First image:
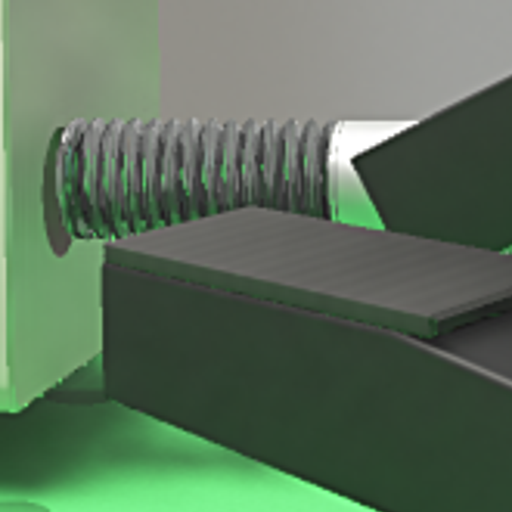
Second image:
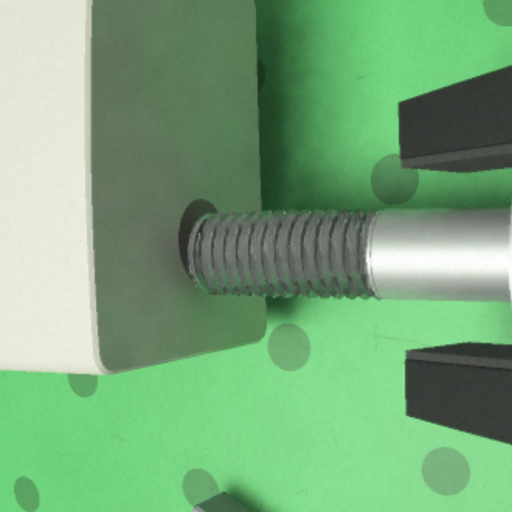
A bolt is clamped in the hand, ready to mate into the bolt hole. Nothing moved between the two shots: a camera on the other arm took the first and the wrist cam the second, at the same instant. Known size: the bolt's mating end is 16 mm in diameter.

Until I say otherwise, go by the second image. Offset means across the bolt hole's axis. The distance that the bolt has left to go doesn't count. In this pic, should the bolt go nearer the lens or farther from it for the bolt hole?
Farther
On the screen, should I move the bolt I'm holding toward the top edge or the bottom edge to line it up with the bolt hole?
top
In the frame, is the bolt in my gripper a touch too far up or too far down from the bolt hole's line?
down
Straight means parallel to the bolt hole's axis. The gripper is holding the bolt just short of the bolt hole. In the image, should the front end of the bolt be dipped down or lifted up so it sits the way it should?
down
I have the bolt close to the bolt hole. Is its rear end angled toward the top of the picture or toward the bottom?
Bottom
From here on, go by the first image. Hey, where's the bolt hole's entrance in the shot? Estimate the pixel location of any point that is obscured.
(61, 191)
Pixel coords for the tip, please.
(74, 178)
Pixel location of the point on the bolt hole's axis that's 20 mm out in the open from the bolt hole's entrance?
(210, 193)
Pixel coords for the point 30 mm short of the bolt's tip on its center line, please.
(301, 182)
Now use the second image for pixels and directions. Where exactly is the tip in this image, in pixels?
(208, 253)
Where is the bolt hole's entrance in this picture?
(203, 242)
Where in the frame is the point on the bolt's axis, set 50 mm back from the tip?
(467, 254)
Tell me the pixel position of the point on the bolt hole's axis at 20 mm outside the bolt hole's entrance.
(295, 236)
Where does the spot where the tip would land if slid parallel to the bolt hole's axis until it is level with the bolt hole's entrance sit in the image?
(198, 254)
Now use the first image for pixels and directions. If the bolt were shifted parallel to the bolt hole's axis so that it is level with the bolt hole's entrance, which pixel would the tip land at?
(56, 178)
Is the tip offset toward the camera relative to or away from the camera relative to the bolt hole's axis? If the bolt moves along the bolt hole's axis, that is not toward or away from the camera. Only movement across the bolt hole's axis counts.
Toward
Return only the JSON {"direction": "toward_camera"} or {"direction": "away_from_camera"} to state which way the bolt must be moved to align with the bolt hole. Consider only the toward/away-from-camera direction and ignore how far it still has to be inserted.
{"direction": "away_from_camera"}
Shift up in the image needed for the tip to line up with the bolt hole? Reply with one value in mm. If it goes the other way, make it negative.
-1.7
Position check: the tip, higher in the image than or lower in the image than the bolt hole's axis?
Higher
